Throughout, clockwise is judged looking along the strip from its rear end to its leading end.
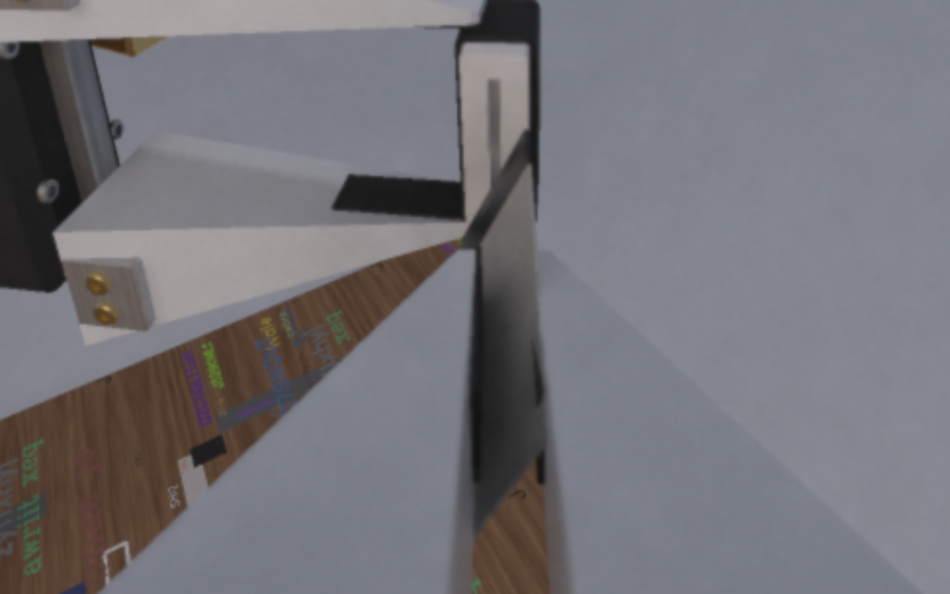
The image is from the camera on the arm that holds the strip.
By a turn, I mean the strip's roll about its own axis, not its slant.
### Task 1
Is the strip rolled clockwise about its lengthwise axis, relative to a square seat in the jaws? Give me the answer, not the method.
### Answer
Yes

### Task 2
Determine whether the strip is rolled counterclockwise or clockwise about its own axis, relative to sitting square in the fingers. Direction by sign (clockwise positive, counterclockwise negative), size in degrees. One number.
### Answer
26
